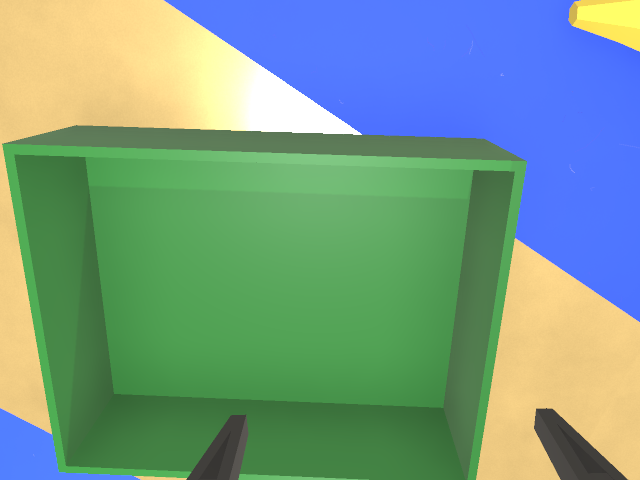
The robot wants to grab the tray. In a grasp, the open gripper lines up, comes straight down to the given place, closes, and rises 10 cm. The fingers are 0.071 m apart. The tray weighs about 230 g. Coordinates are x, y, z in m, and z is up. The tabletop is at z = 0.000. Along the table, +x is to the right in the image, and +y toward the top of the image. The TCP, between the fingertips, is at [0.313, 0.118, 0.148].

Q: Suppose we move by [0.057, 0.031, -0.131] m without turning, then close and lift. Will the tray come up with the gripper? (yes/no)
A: yes

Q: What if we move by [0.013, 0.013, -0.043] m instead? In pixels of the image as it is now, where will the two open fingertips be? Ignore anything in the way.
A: [309, 302] and [533, 295]

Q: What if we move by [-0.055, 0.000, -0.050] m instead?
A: [113, 324] and [318, 318]

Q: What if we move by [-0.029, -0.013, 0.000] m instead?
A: [139, 462] and [413, 457]

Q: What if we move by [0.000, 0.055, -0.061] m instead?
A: [270, 162] and [488, 153]

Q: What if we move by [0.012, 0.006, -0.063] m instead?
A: [307, 294] and [506, 288]

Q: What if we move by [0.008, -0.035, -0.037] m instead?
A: [292, 437] and [504, 433]
